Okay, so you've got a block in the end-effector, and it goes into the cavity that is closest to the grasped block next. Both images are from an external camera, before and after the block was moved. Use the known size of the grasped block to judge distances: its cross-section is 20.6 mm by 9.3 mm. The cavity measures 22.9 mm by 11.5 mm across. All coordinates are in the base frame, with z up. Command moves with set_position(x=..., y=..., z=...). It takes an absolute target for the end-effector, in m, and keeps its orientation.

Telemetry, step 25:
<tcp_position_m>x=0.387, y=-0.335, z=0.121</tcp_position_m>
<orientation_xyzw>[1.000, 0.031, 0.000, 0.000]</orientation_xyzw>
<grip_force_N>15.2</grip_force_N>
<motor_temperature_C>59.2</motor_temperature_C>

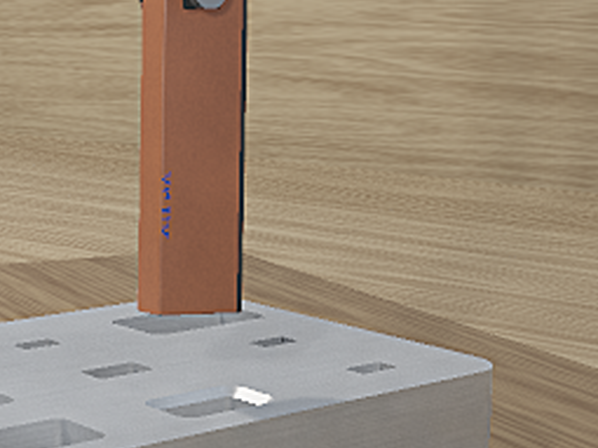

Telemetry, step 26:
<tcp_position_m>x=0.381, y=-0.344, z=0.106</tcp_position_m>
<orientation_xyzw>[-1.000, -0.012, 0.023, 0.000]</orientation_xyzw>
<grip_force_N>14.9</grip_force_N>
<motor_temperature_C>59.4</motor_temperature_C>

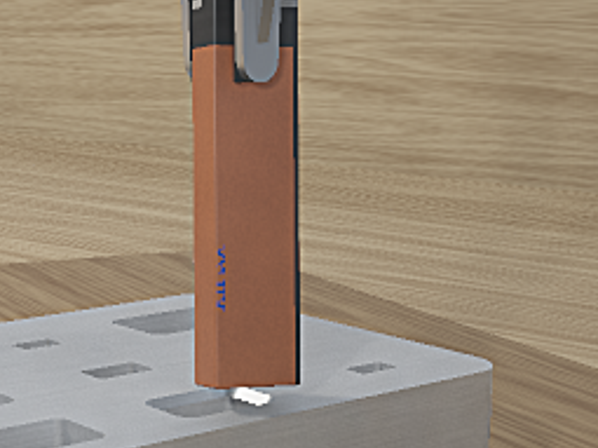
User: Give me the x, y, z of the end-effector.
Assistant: x=0.381, y=-0.344, z=0.106
